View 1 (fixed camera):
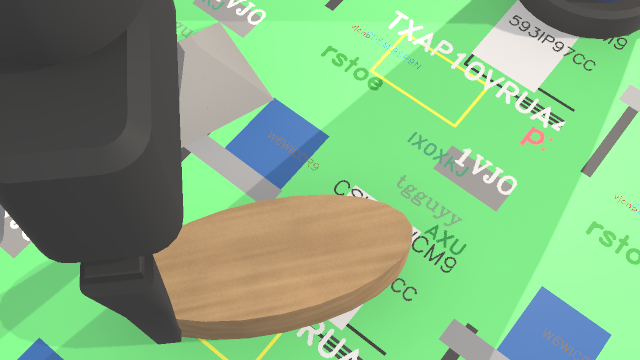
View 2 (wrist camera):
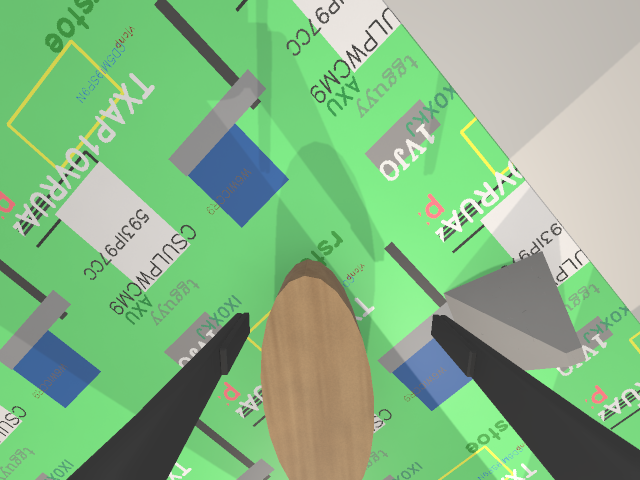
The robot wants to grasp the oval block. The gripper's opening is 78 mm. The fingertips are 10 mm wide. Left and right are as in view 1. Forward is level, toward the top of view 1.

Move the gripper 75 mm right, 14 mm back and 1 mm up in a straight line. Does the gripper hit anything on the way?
No
